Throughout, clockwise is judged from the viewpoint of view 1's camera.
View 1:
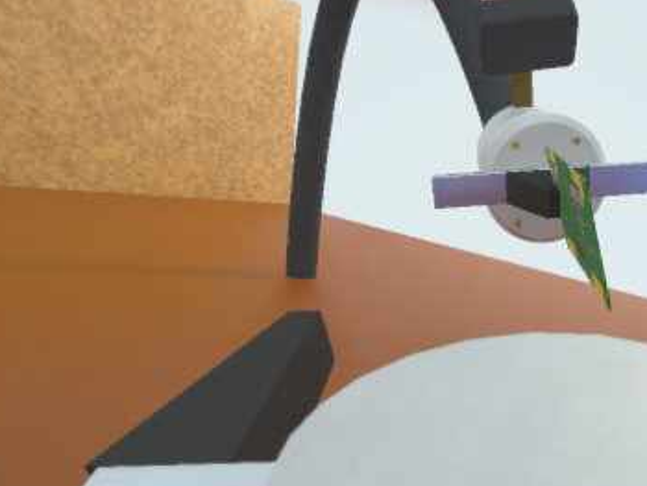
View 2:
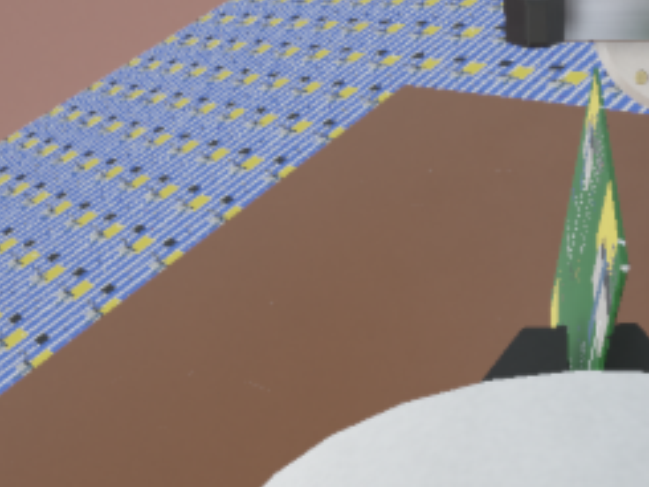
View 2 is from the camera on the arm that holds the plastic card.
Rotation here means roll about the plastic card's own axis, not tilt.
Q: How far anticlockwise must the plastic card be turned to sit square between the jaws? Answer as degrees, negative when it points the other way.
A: -12
